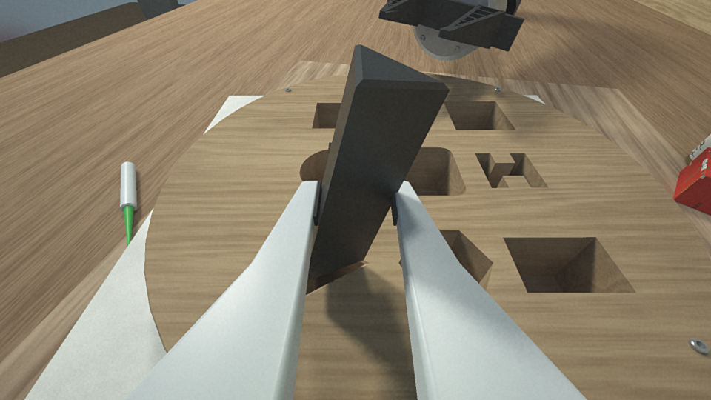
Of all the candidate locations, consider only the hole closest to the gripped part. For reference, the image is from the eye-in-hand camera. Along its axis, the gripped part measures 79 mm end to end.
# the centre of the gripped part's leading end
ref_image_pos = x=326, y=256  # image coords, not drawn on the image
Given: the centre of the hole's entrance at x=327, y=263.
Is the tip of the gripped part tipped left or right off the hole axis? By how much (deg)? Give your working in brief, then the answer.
Tip at x=326, y=256
50 mm back along its center line: x=357, y=164
If it were straight, that would be at x=313, y=165
The difference has a component of 43.9 px right
At about 3.34 px/mm, that's 43.9 / 3.34 = 13.1 mm
Its top leans asin(13.1 / 50) = 15° that way, so its tip points left
Answer: 15 degrees left
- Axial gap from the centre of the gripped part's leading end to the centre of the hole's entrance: 5.7 mm
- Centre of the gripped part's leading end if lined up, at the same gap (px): x=326, y=256
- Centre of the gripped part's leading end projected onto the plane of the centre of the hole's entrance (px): x=327, y=263
